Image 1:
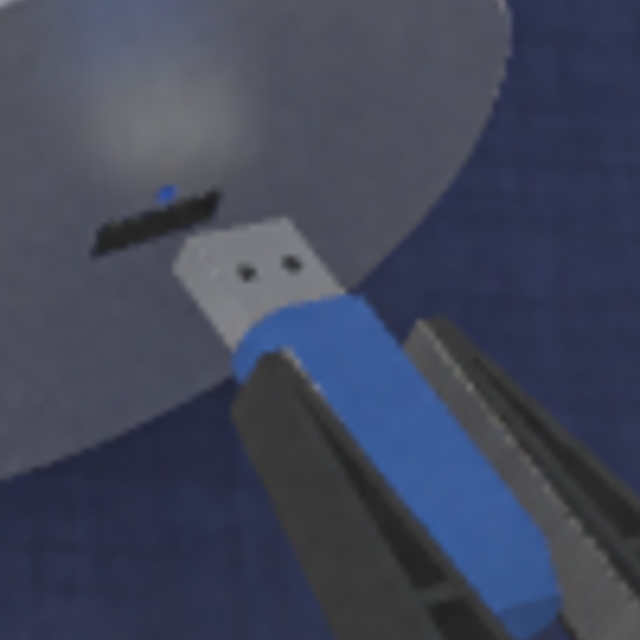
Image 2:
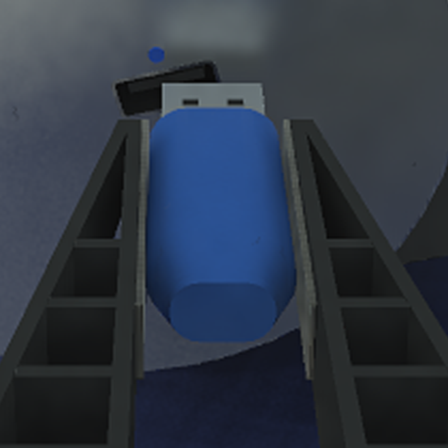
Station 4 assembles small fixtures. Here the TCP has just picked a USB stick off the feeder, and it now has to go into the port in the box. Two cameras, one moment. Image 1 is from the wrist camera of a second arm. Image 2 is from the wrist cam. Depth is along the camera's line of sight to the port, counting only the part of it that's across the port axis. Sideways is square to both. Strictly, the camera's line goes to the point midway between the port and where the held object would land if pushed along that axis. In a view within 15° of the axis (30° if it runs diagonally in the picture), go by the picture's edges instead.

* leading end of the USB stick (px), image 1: [229, 242]
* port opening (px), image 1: [156, 223]
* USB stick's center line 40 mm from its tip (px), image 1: [465, 560]
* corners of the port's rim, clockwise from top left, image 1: [101, 227], [218, 191], [209, 220], [93, 256]
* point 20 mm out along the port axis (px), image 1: [251, 391]
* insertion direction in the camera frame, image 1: [-0.34, -0.77, 0.53]
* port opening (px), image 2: [167, 89]
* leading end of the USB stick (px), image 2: [211, 98]
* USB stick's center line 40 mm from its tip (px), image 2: [220, 271]
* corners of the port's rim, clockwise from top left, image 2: [113, 83], [211, 62], [221, 96], [124, 116]
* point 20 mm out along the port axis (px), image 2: [161, 181]
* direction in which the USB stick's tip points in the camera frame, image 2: [0.00, -0.36, 0.93]
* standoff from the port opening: 4 mm
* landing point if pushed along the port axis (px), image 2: [212, 80]
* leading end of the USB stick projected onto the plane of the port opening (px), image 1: [209, 207]
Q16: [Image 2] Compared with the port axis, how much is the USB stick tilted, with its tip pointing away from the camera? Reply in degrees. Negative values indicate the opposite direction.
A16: 6
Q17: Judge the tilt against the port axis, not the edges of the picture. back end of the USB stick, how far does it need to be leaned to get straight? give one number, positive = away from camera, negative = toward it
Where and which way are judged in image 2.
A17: +6°
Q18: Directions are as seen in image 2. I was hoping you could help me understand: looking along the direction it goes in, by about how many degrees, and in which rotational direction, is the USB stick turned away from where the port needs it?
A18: 15° clockwise
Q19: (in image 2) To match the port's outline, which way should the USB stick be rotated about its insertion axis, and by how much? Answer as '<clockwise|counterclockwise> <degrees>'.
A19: counterclockwise 15
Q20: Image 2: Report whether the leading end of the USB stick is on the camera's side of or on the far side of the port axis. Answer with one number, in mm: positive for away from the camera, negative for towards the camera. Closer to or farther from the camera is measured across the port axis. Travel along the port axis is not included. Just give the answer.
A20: -2
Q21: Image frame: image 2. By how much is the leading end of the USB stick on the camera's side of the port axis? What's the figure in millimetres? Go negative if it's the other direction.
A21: 2
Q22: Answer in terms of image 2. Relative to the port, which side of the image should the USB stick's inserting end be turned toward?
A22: Right
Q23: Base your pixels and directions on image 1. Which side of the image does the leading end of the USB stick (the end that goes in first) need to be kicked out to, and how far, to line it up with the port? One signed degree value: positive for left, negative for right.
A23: -6°
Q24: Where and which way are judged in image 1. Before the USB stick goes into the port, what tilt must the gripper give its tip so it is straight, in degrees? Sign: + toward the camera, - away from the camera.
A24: +4°
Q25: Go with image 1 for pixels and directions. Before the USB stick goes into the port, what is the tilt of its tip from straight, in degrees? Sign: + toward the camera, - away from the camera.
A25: -4°
